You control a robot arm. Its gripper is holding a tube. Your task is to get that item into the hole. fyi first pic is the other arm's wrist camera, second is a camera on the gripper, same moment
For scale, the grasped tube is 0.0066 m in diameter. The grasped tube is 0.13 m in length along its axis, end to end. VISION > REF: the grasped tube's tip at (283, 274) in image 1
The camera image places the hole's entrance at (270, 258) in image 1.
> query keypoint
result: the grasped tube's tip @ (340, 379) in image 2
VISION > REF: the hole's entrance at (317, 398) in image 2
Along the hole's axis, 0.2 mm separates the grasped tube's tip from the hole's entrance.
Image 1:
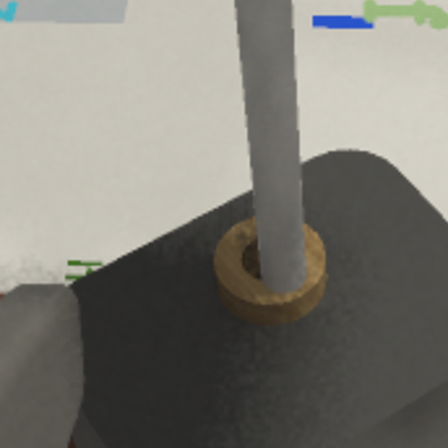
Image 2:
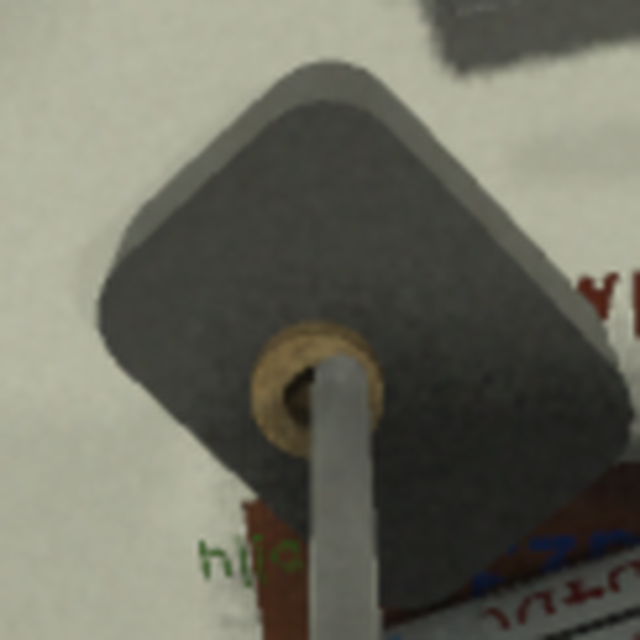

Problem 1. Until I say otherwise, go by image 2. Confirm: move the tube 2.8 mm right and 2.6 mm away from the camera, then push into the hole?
No. That move goes the wrong way. Shift the tube 2.8 mm left and 2.6 mm away from the camera. Then guide it straight in.

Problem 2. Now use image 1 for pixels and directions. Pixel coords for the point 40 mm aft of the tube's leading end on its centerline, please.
(269, 85)

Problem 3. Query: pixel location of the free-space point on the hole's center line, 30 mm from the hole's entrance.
(260, 120)

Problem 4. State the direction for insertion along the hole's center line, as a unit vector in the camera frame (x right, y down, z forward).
[0.00, 0.62, 0.79]

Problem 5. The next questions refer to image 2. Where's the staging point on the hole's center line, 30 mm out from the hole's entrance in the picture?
(312, 494)

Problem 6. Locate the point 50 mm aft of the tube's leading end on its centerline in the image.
(343, 555)

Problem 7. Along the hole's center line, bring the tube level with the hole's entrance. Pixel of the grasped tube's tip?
(340, 378)

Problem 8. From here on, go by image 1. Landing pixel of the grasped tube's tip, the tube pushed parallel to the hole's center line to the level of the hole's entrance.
(283, 275)
